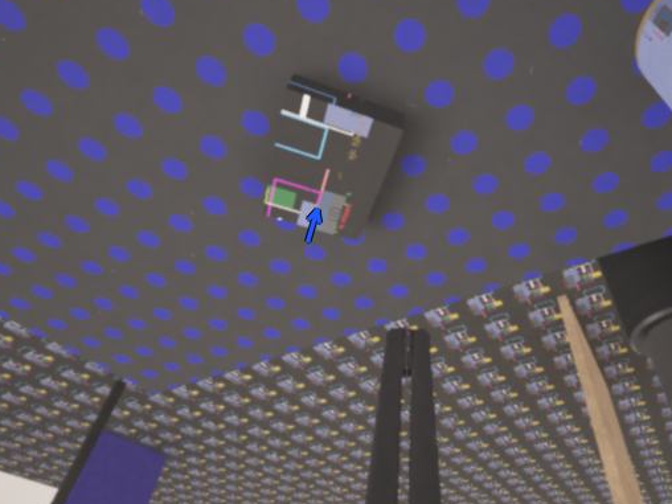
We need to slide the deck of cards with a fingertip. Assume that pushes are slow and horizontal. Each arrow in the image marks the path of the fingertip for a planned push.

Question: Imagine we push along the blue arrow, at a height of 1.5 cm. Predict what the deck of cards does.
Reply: It slides along with almost no turn.
